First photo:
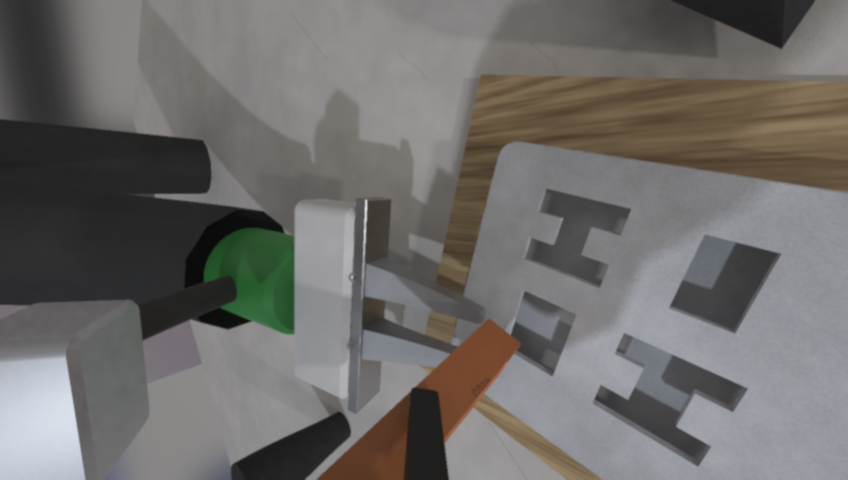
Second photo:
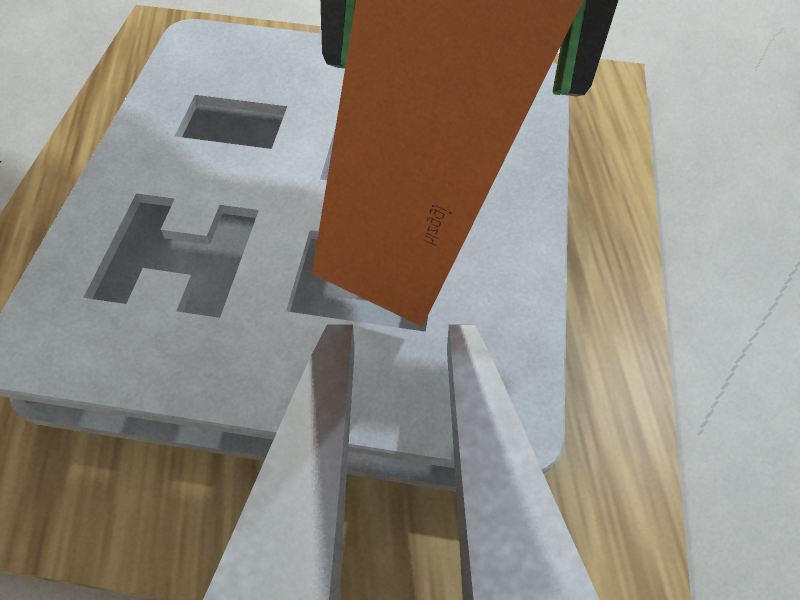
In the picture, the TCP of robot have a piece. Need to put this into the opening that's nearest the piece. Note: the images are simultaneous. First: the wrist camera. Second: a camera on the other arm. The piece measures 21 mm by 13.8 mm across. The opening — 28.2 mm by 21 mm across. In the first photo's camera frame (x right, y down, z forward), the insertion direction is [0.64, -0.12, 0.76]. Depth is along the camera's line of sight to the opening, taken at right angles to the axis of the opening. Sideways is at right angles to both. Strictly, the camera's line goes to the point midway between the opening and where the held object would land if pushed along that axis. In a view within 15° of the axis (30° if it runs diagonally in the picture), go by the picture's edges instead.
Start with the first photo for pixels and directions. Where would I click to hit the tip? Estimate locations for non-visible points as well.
x=495, y=346
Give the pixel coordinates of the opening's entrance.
x=537, y=332
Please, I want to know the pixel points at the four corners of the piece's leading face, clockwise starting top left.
x=491, y=319, x=519, y=342, x=498, y=372, x=474, y=350
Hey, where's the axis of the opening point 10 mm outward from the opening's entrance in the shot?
x=527, y=342
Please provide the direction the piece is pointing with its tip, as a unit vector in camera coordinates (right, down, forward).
[0.65, -0.29, 0.70]
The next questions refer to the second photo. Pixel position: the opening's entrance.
x=364, y=278
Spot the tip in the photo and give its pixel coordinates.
x=382, y=273
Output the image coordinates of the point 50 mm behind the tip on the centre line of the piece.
x=463, y=28
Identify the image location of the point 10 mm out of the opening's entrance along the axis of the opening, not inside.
x=363, y=249
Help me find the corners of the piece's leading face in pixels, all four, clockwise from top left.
x=347, y=227, x=442, y=272, x=418, y=323, x=318, y=275
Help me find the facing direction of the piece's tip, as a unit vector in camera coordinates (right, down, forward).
[-0.21, 0.51, 0.83]
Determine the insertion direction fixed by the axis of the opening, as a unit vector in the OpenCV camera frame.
[-0.02, 0.54, 0.84]
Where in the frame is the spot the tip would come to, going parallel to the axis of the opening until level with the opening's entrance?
x=382, y=319
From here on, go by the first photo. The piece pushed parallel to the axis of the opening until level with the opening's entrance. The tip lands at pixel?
x=512, y=331
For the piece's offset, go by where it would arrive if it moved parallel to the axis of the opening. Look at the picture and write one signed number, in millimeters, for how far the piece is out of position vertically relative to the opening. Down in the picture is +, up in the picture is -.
-6 mm
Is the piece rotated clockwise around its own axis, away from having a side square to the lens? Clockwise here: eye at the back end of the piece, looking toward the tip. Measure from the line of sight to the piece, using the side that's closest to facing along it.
No
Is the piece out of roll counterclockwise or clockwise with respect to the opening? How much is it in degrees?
Clockwise, 14 degrees
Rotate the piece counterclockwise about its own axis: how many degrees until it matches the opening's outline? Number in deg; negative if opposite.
14
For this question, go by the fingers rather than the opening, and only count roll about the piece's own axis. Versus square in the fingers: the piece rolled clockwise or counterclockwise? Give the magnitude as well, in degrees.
Clockwise, 14 degrees
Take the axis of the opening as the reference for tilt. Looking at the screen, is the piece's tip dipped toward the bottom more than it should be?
No
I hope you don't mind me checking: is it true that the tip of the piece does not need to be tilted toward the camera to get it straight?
Yes
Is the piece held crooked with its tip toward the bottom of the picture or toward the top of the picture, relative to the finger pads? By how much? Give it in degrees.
Up, 10 degrees
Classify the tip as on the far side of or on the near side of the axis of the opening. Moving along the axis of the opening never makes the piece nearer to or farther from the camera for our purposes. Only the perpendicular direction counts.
Far side
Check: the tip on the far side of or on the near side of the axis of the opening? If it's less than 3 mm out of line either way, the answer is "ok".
Far side
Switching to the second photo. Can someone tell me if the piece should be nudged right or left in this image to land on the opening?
It should be nudged left.
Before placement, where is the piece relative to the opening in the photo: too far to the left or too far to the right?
It's too far to the right.
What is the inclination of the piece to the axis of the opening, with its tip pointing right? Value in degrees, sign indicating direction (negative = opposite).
-10
